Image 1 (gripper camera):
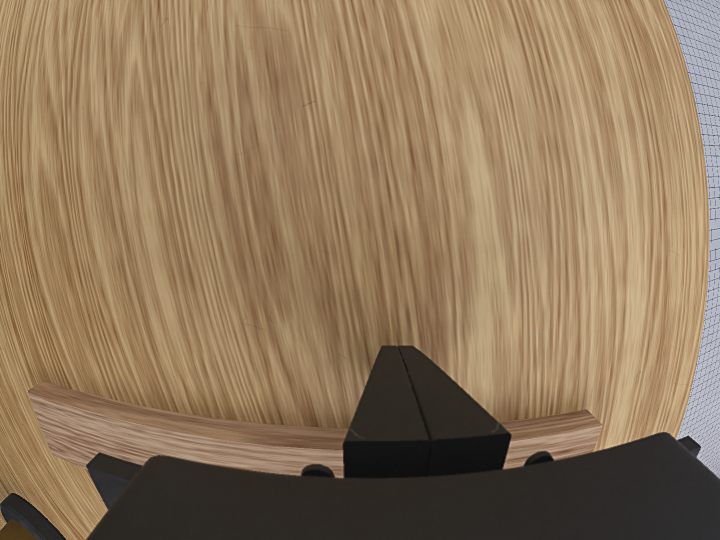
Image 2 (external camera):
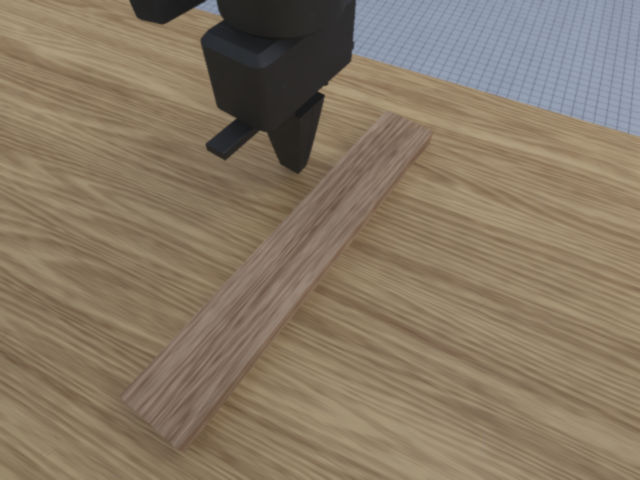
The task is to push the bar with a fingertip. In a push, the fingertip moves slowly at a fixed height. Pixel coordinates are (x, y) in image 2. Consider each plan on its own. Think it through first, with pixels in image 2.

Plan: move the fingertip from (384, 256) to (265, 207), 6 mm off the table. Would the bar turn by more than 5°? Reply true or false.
Center of mass: (309, 241)
Looking along the push, its line passes 12 mm right of the center of mass.
Pushing on the right turns it counterclockwise.
Answer: true

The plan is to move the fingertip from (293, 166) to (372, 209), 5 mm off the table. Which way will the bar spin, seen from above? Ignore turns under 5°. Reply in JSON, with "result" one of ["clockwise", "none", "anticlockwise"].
Center of mass: (309, 241)
Looking along the push, its line passes 49 mm left of the center of mass.
Pushing on the left turns it clockwise.
Answer: {"result": "clockwise"}

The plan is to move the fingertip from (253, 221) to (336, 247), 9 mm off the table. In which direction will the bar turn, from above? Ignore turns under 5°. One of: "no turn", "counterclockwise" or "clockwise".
Center of mass: (309, 241)
Looking along the push, its line passes 1 mm left of the center of mass.
That leaves almost no lever to turn it.
Answer: no turn

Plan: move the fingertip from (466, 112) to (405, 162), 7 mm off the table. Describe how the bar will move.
Center of mass: (309, 241)
The line of the push goes through the center of mass.
That leaves almost no lever to turn it.
Answer: It slides along with almost no turn.

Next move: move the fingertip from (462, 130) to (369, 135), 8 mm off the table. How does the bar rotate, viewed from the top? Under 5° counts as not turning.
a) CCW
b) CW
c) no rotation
Center of mass: (309, 241)
Looking along the push, its line passes 97 mm right of the center of mass.
Pushing on the right turns it counterclockwise.
Answer: a
